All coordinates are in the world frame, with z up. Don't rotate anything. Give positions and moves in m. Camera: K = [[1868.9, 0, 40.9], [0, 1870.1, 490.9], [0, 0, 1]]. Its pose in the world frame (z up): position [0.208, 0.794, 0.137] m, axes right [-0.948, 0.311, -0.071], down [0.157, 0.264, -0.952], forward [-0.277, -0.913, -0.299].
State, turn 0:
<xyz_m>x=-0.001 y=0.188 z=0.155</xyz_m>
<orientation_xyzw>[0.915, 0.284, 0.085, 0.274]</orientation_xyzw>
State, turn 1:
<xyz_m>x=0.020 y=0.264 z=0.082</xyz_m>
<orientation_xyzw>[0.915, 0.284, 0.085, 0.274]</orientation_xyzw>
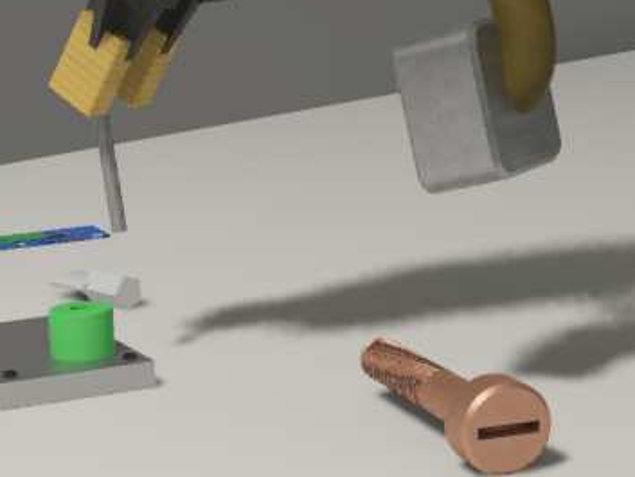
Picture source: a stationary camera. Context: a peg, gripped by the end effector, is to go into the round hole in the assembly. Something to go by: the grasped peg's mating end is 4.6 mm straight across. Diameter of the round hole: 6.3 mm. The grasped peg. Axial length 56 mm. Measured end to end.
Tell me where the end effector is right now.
x=0.020 y=0.264 z=0.082
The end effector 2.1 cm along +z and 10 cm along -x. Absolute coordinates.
x=-0.080 y=0.264 z=0.103
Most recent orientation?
[0.915, 0.284, 0.085, 0.274]
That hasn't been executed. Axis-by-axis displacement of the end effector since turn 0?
x=0.021 y=0.076 z=-0.073
